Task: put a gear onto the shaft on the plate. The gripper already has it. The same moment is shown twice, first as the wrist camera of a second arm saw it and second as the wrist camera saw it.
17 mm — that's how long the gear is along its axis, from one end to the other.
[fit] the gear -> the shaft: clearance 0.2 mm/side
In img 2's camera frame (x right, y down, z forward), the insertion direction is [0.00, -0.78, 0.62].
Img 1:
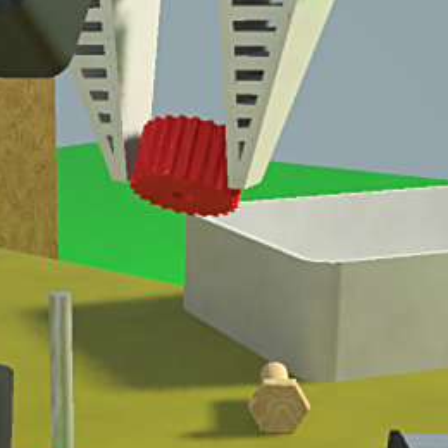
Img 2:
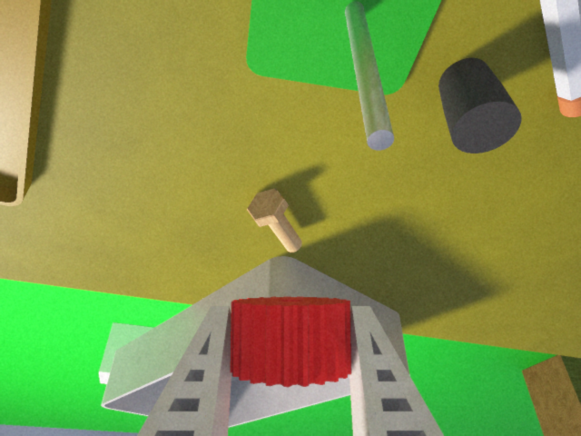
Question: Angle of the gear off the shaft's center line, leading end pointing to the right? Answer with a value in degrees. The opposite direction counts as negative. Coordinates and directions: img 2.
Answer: 4
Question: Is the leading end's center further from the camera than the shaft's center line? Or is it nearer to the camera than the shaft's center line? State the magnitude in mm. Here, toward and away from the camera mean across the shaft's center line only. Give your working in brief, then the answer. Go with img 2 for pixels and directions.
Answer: Img 2: leading end at (290, 300), shaft at (380, 140)
Img 1: leading end at (183, 196), shaft at (59, 293)
Let g be the gap along the axis, d the offset away from img 2's camera, and s the offset to the right in img 2
s ≈ -24.6 mm
In img 2 it looks 34.8 mm out along the axis: 0.68 g + 0.72 d + 0.14 s = 34.8
In img 1 it looks 26.2 mm out along the axis: 0.97 g + 0.22 d + 0.09 s = 26.2
Solving: g = 21.9 mm, d = 32.4 mm
Answer: 32.4 mm further
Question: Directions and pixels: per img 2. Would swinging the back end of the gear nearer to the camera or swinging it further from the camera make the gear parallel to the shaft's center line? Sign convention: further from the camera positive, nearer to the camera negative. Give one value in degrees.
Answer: -31
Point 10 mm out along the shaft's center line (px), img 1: (59, 256)
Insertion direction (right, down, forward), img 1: [0.03, 0.95, 0.31]
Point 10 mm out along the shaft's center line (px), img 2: (387, 172)
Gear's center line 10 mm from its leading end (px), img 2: (290, 340)
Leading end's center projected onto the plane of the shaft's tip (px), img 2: (290, 232)
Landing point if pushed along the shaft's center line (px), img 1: (182, 273)
